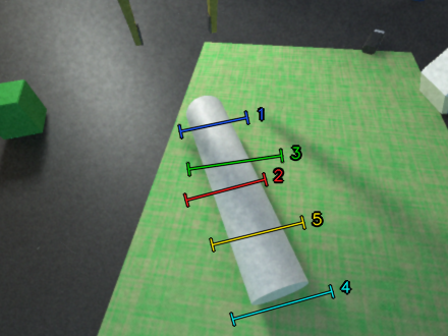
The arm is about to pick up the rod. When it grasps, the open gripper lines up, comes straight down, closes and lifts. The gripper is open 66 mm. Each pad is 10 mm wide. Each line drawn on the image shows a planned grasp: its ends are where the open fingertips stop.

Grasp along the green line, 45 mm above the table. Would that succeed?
No.
